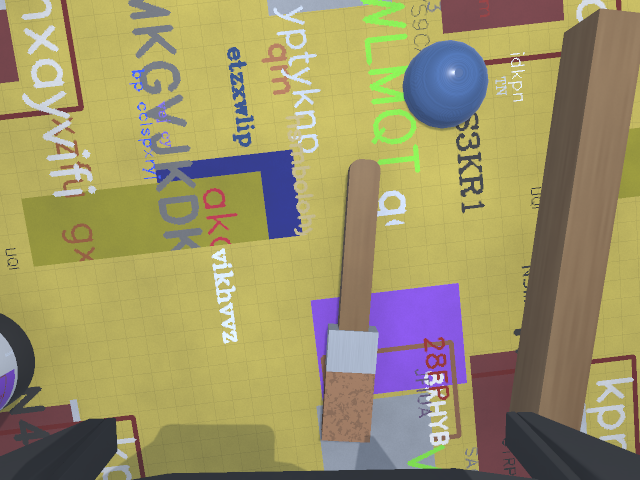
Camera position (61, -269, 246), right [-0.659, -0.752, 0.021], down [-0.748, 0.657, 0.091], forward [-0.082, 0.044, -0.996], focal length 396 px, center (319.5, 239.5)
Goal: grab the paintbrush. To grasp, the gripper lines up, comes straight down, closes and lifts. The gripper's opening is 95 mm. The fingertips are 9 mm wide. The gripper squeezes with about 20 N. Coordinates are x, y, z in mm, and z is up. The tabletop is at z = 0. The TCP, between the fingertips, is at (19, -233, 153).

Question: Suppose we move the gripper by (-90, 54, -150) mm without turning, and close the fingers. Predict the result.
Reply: The fingers miss it, and close on air.
